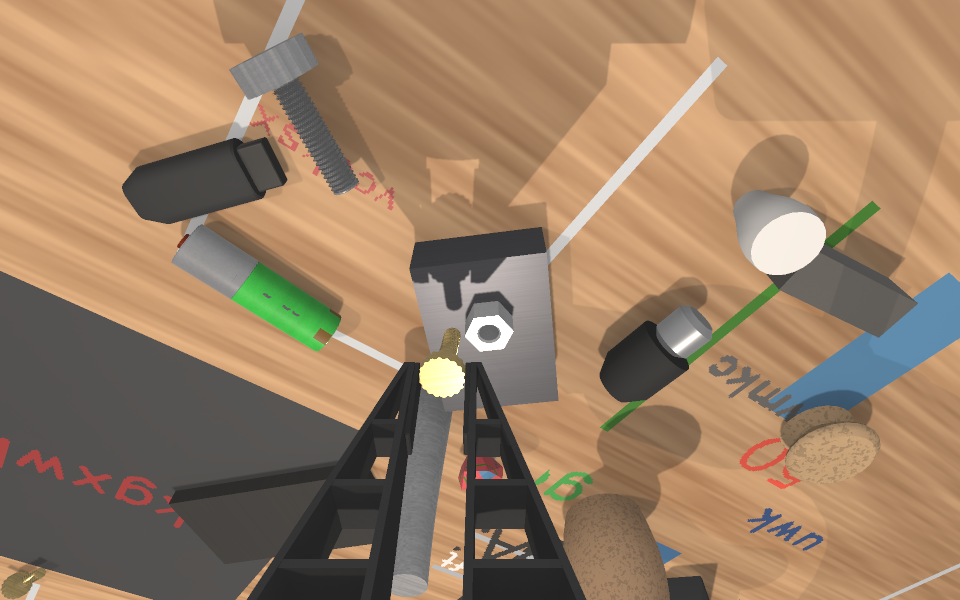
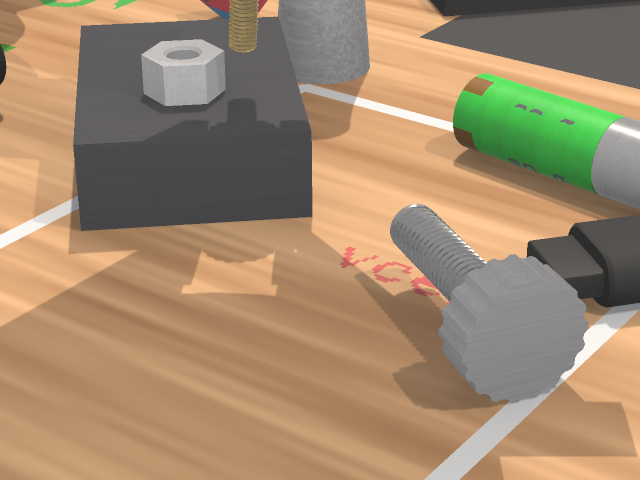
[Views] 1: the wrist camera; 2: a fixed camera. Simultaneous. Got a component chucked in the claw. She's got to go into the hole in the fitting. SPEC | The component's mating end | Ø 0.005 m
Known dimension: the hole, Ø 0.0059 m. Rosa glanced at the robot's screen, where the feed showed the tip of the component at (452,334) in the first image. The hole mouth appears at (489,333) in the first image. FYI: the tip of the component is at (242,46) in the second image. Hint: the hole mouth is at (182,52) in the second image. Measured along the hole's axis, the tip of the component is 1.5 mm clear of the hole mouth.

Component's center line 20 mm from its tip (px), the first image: (443,372)
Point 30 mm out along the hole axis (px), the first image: (490,408)
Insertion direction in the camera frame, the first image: [0.00, -0.57, 0.82]
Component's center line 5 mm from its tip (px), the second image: (243,20)
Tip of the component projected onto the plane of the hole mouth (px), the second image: (242,54)
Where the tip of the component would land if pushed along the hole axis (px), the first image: (452,331)

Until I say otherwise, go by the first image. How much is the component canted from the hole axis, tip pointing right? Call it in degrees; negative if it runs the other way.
4

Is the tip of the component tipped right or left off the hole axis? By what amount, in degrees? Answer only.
Right, 4 degrees

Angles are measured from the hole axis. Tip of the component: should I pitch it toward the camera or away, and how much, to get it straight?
Toward, 9°

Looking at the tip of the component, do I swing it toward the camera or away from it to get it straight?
Toward

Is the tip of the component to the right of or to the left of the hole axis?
Left

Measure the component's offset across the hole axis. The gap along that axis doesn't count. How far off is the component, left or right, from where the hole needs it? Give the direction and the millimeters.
10.6 mm left
